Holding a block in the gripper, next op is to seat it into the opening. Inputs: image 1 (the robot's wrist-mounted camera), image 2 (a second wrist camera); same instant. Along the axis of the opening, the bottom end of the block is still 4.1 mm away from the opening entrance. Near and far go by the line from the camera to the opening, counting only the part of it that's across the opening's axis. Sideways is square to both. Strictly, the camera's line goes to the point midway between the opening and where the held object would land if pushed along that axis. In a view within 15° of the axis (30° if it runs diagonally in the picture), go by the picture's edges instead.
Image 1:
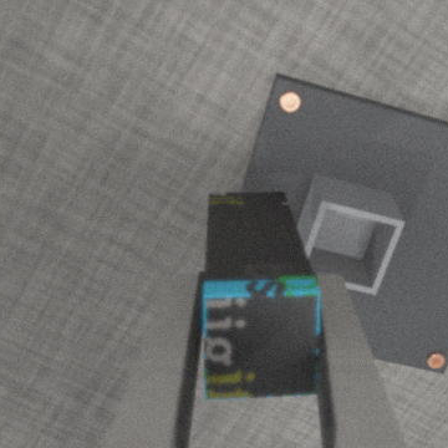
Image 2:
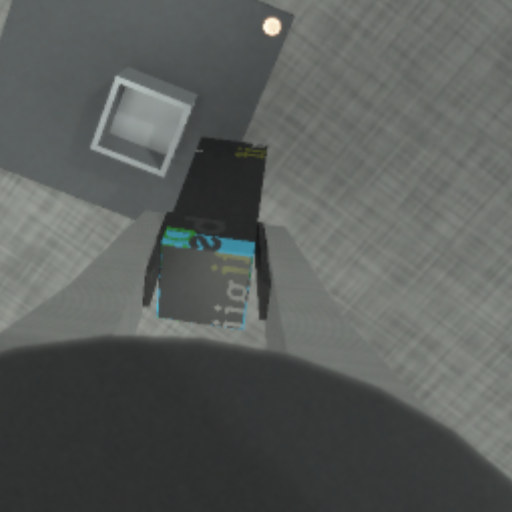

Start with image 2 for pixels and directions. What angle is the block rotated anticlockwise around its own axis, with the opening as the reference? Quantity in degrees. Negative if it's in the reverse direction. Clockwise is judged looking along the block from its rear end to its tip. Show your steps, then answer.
Across its tip, its midline runs from (200, 166) to (262, 174)
Matched to the opening, that would run from (201, 159) to (260, 182)
So it's rolled about 15° anticlockwise
Final answer: 15

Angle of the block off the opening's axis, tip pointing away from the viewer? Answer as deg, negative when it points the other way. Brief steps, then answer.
If it were straight, the block would be seen about 17° from end-on
It's seen about 25° from end-on
Its rear end leans 25 - 17 = 8° away from the viewer, so its tip points toward the viewer
Final answer: -8

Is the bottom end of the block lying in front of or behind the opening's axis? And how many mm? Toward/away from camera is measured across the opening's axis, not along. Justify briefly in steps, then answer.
Image 2: tip at (231, 170), opening at (140, 127)
Image 1: tip at (246, 227), opening at (349, 249)
Let g be the gap along the axis, d the offset away from image 2's camera, and s the offset to the right in image 2
s ≈ 29.9 mm
In image 2 it looks -5.6 mm out along the axis: 0.28 g + 0.93 d - 0.25 s = -5.6
In image 1 it looks -13.0 mm out along the axis: 0.51 g - 0.71 d - 0.49 s = -13.0
Solving: g = 4.3 mm, d = 0.7 mm
Final answer: Behind, 0.7 mm

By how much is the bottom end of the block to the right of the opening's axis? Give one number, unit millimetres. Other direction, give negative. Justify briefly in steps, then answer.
Tip at (231, 170), opening at (140, 127)
Gap along the axis ≈ 4.1 mm
Pushed straight in, it lands at (231, 166)
Its miss has a component of 99.3 px to the right
Scale that way ≈ 3.32 px/mm
Offset = 99.3 / 3.32 = 29.9 mm
Final answer: 29.9
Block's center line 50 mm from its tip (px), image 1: (257, 314)
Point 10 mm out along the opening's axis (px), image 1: (355, 268)
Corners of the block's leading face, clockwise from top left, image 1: (210, 193), (282, 192), (281, 260), (211, 261)
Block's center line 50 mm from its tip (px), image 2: (210, 258)
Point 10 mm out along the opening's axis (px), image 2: (134, 135)
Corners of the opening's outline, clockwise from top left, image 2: (119, 83), (184, 109), (160, 170), (97, 145)
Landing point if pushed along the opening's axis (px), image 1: (246, 220)
